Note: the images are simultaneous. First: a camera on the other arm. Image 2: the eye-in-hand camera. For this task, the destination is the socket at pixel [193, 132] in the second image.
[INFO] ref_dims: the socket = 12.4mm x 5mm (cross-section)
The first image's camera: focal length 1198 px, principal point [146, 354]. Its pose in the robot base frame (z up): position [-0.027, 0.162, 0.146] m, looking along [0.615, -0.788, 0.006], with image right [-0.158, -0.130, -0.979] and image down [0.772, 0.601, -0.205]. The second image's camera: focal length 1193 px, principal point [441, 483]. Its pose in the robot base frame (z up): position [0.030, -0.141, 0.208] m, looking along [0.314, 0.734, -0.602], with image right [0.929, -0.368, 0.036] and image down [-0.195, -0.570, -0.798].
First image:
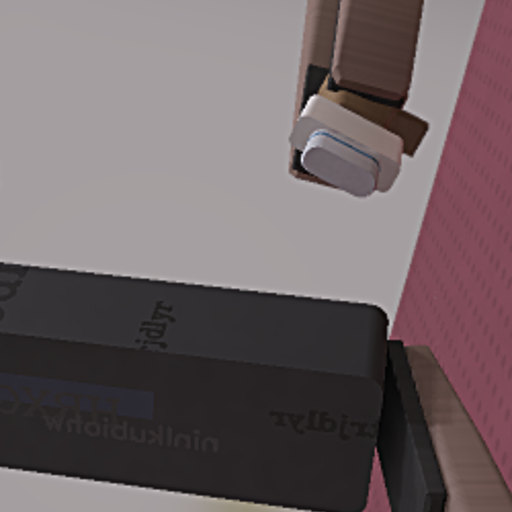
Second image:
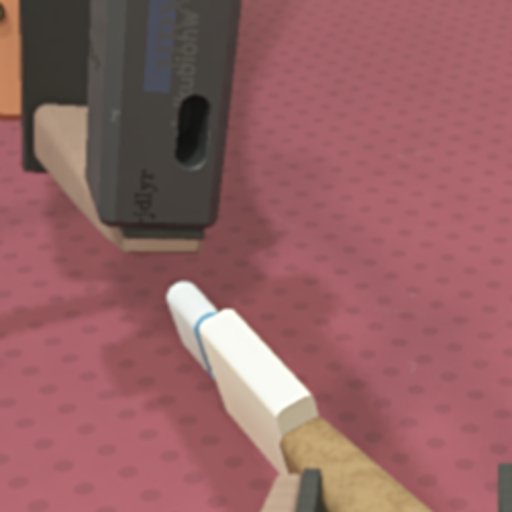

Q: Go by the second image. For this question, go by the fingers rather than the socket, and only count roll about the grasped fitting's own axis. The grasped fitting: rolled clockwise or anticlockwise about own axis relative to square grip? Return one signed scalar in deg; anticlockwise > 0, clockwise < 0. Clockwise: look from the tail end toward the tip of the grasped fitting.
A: 3.9
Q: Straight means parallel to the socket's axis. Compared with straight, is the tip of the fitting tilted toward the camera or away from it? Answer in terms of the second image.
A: The tip is tilted 7.9° toward the camera.
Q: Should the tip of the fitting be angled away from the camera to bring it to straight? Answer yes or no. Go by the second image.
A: yes
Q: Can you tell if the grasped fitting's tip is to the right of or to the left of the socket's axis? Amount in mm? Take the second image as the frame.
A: 12.1 mm left
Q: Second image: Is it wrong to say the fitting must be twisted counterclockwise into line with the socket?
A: Yes
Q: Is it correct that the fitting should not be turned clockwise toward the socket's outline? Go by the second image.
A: No
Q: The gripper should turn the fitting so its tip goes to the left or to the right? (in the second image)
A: So the tip goes to the right.
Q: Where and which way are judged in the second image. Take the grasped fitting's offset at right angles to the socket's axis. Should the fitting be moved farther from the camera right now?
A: No
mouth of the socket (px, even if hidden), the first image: [228, 371]
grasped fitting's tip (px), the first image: [338, 172]
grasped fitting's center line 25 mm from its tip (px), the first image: [349, 138]
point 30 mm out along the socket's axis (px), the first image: [259, 246]
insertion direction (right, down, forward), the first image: [-0.20, 0.58, -0.79]
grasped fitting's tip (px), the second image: [187, 313]
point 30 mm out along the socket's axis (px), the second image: [239, 222]
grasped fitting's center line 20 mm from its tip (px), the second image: [258, 394]
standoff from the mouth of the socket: 38.6 mm
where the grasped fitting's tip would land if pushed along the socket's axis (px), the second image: [135, 187]
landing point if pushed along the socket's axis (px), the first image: [313, 324]
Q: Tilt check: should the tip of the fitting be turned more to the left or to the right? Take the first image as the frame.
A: right
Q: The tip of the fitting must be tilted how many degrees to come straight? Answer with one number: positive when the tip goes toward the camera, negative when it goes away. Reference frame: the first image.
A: -14.6°
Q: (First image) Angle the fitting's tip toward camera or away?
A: away
